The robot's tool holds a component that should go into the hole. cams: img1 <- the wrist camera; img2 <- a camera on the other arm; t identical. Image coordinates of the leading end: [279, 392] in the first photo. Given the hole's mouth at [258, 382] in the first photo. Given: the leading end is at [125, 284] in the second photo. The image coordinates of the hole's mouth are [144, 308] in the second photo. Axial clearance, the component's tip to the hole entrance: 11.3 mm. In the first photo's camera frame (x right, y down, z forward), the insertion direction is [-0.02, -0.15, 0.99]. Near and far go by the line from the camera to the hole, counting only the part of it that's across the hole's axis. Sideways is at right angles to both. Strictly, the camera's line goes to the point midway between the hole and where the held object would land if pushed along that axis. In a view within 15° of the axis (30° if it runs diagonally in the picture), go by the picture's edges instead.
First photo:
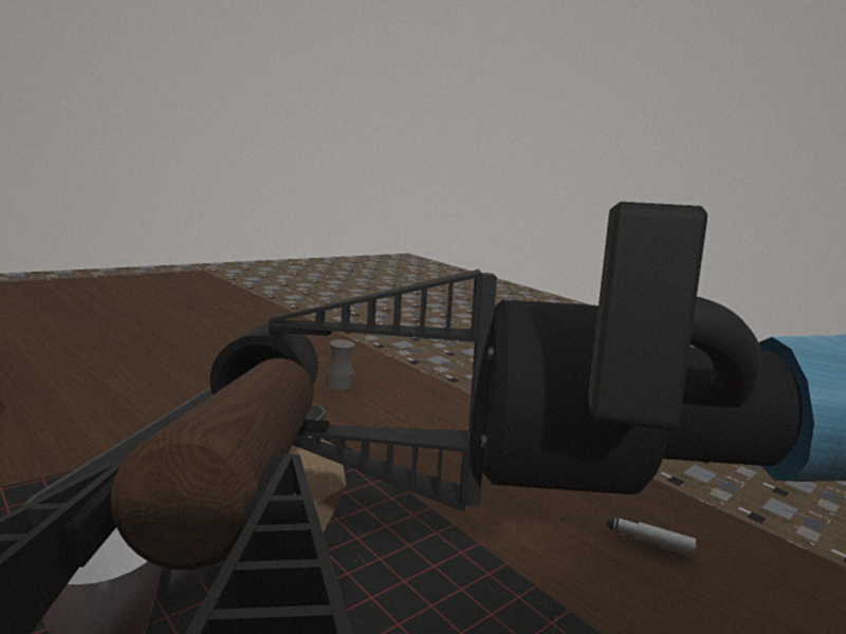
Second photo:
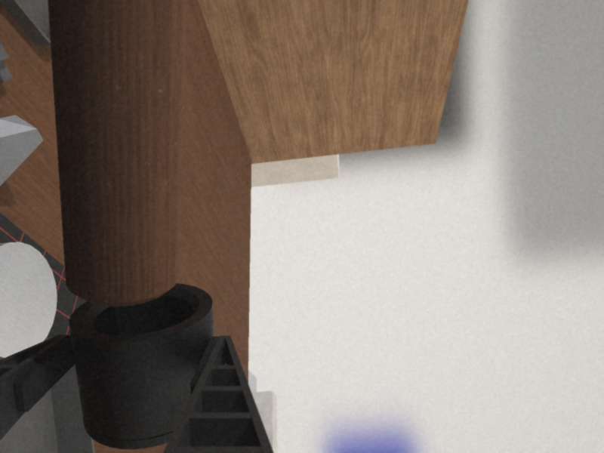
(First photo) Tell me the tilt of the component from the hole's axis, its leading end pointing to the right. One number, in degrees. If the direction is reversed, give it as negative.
-4.3
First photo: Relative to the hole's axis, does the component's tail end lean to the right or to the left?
Right
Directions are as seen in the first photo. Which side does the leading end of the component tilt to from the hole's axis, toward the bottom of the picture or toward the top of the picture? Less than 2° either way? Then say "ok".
Down
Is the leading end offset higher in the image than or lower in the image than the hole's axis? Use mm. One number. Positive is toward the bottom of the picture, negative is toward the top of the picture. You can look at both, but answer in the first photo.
1
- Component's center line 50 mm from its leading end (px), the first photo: [253, 421]
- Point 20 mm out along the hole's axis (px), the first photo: [243, 397]
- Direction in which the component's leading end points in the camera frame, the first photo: [-0.09, -0.04, 0.99]
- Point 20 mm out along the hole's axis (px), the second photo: [137, 238]
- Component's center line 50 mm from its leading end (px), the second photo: [121, 66]
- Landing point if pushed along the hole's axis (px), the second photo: [129, 326]
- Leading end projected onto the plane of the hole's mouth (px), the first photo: [285, 384]
